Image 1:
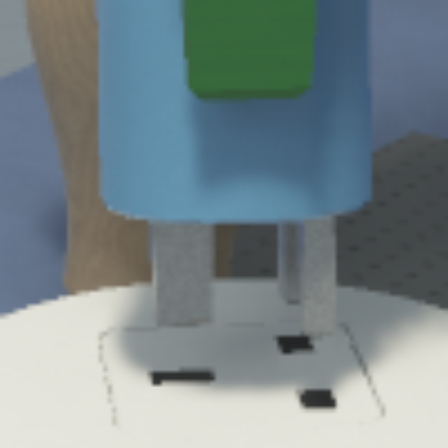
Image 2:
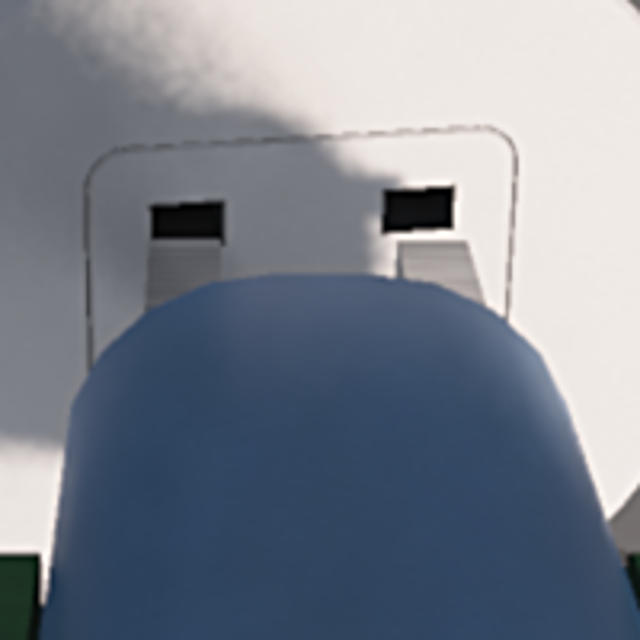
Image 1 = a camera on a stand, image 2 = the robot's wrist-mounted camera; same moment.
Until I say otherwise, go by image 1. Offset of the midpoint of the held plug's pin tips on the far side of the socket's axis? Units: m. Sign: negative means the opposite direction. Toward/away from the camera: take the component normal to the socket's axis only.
0.001
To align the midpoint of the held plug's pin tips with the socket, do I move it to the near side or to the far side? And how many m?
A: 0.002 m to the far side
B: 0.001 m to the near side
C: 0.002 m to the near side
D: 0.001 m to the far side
B
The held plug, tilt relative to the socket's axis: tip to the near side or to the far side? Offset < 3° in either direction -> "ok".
near side
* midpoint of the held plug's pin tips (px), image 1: (237,319)
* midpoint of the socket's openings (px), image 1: (237,374)
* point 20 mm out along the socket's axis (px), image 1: (238,235)
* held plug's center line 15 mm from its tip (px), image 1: (236,211)
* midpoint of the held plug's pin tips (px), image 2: (305,349)
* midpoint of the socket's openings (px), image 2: (302,306)
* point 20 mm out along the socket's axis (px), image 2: (347,432)
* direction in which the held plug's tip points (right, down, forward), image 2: [0.00, -0.30, 0.95]
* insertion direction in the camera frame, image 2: [-0.13, -0.30, 0.95]
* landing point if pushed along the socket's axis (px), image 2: (290,306)
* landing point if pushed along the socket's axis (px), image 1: (237,371)
